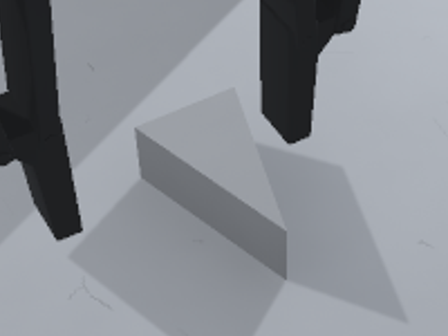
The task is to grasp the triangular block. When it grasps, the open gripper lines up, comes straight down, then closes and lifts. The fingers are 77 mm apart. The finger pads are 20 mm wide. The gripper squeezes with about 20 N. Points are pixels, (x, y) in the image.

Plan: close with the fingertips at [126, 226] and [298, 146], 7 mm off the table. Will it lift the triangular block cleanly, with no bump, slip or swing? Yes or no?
Yes
